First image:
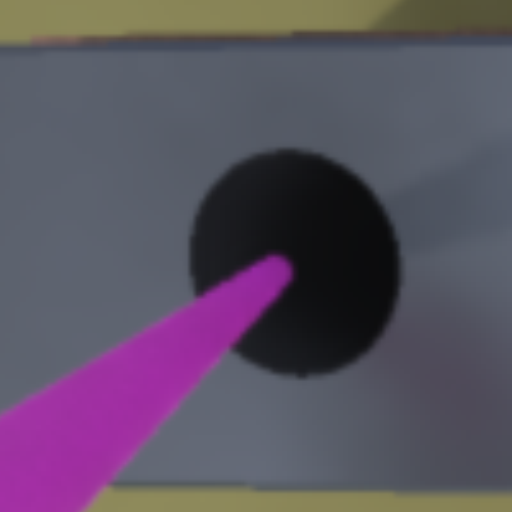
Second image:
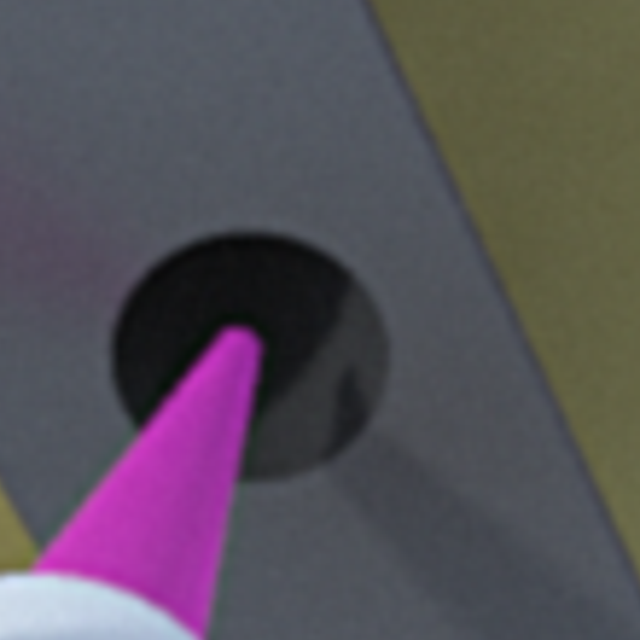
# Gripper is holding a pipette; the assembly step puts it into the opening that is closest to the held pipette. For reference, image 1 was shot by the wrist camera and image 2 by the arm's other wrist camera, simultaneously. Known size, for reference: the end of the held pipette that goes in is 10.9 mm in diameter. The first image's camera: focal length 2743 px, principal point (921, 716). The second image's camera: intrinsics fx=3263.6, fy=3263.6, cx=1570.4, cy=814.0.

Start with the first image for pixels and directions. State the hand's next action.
Swing the pipette's back end 16.0 degrees up in the image and 6.6 degrees closer to the camera, pivoting on its tip. Then slide it straight in.
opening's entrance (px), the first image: (294, 264)
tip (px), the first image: (277, 270)
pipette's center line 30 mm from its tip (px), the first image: (68, 441)
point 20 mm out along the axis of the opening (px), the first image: (169, 285)
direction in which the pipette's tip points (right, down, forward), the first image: [0.24, -0.50, 0.83]
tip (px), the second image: (239, 347)
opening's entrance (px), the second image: (252, 358)
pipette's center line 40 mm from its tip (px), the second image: (114, 614)
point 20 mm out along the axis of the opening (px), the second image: (308, 462)
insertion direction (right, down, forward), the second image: [-0.48, -0.41, 0.78]
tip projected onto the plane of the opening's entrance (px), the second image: (237, 345)
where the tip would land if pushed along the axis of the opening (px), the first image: (280, 269)
